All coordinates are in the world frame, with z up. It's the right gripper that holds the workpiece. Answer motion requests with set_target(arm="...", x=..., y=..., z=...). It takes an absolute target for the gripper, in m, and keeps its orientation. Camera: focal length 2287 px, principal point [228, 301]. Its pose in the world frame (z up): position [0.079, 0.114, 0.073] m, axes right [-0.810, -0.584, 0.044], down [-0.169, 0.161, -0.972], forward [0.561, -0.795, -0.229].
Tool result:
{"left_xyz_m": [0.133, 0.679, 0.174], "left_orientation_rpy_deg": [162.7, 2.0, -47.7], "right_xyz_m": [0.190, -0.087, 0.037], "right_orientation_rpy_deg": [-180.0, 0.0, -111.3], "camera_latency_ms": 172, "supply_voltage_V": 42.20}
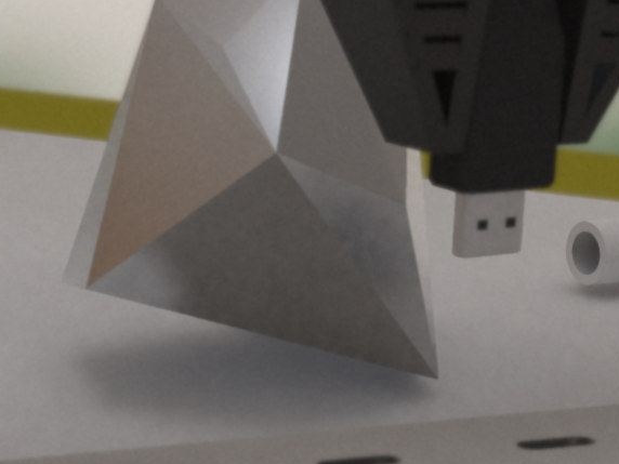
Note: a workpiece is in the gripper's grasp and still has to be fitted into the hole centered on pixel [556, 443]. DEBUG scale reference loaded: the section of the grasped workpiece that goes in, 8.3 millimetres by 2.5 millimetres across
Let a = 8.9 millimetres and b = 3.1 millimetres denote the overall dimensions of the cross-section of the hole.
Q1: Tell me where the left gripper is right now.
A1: [0.133, 0.679, 0.174]

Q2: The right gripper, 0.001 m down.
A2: set_target(arm="right", x=0.190, y=-0.087, z=0.036)

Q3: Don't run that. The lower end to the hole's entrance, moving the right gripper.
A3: set_target(arm="right", x=0.180, y=-0.086, z=0.019)
